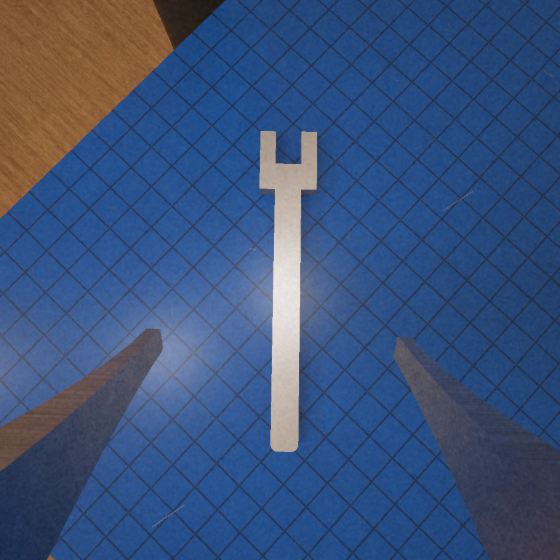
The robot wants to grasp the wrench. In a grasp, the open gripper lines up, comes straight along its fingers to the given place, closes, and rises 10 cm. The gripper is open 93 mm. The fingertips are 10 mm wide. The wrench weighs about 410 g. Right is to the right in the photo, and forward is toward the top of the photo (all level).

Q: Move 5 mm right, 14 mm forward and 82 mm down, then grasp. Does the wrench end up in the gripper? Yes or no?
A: Yes

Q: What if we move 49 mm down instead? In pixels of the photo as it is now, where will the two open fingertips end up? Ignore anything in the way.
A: (198, 325) and (359, 331)

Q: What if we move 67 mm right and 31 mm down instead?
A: (318, 329) and (500, 335)

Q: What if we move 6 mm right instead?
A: (175, 338) and (409, 346)

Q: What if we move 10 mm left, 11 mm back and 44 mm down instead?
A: (177, 346) and (343, 351)

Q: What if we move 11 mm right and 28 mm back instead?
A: (188, 411) and (426, 419)

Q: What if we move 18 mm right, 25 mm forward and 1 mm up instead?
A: (207, 276) and (440, 283)
